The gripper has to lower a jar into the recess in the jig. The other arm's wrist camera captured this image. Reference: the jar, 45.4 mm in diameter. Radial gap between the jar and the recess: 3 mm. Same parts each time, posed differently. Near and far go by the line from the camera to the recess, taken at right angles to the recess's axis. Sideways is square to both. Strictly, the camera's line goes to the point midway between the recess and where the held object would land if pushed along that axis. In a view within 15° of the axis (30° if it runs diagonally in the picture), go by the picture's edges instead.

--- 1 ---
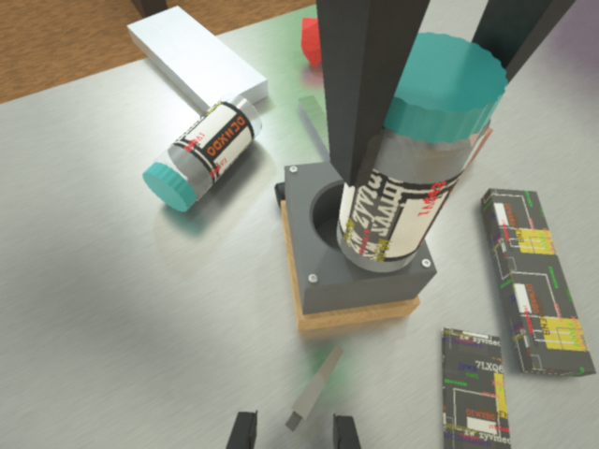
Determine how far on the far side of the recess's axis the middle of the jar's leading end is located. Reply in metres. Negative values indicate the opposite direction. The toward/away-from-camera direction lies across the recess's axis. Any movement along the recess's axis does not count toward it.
-0.0127
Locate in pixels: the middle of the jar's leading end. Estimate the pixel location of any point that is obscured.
(376, 237)
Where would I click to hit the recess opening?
(355, 215)
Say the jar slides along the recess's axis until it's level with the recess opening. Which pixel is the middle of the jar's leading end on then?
(375, 241)

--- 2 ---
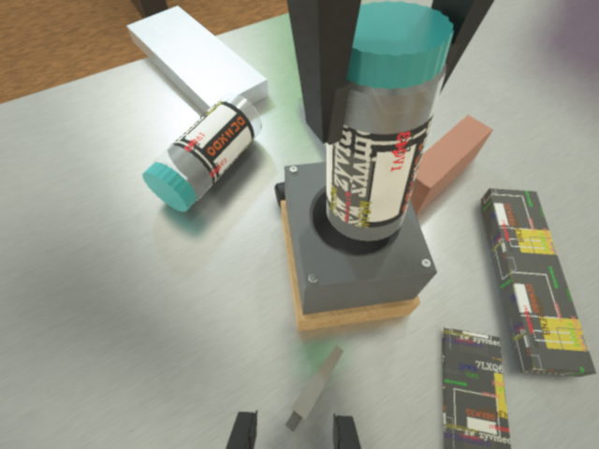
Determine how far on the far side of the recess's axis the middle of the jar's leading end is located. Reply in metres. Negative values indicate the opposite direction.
0.0019
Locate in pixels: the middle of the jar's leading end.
(364, 211)
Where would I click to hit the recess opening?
(355, 215)
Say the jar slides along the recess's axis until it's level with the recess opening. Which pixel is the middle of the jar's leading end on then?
(363, 214)
